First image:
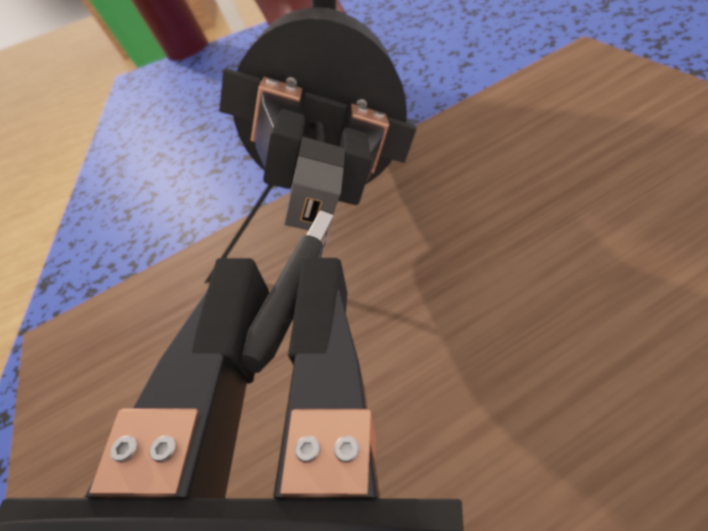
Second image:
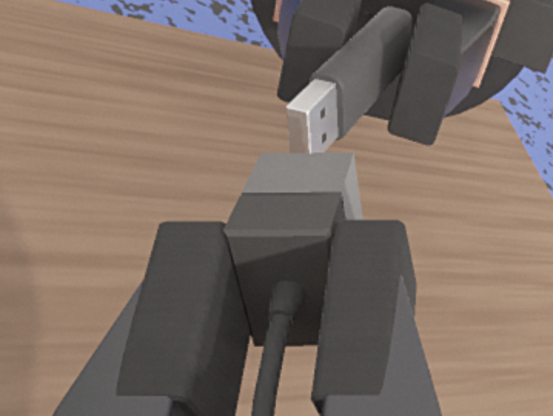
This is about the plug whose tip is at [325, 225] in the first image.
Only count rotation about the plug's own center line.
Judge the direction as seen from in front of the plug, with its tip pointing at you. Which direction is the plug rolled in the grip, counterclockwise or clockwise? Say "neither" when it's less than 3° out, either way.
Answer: Counterclockwise
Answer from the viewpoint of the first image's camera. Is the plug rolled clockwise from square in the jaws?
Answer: Yes
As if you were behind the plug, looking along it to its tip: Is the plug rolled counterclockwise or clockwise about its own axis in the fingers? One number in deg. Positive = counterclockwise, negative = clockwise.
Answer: -15
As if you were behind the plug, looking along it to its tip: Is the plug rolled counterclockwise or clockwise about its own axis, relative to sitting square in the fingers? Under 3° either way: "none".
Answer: Clockwise
